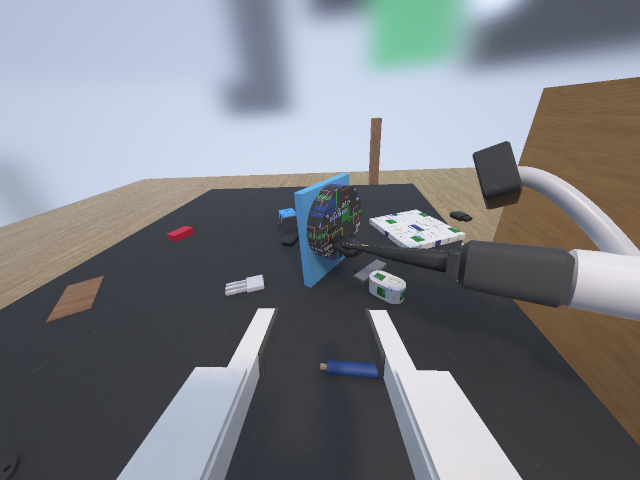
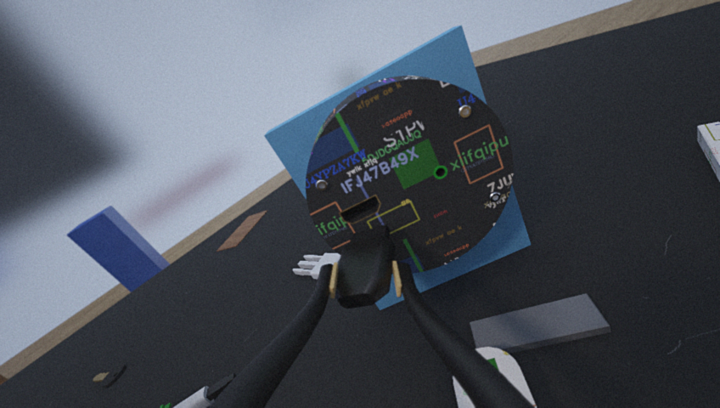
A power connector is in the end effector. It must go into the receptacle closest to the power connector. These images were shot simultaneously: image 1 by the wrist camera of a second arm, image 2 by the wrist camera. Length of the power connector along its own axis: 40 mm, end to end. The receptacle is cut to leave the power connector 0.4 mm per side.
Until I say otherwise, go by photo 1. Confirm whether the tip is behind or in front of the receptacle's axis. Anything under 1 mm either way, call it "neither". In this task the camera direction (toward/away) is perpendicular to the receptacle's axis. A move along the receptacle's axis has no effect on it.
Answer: Behind

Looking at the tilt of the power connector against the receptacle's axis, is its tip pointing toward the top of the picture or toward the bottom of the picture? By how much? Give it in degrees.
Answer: Up, 11°

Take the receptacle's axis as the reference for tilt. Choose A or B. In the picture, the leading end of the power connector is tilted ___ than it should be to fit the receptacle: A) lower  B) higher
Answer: B

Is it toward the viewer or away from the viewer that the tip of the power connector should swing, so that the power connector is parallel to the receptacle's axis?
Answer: Toward
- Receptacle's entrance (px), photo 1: (332, 230)
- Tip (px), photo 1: (335, 239)
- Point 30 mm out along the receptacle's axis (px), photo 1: (353, 235)
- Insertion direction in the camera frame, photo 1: [-0.80, -0.24, 0.55]
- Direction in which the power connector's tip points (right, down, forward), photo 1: [-0.58, -0.39, 0.71]
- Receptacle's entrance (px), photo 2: (361, 211)
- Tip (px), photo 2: (372, 234)
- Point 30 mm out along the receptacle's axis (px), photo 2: (366, 244)
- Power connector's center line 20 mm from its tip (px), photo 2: (365, 263)
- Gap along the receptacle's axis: 0.46 cm
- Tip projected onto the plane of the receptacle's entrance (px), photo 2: (371, 229)
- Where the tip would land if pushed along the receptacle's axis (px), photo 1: (332, 238)
